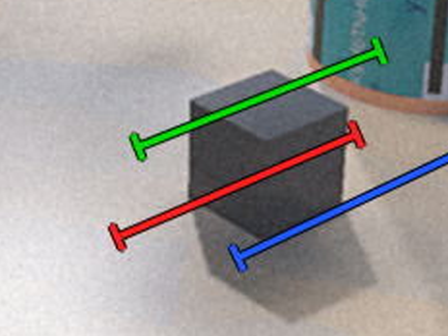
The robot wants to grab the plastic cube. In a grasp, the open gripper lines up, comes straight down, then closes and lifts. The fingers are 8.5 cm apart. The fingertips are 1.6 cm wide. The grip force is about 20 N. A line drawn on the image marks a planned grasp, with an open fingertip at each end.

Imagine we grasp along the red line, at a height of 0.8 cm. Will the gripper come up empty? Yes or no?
No
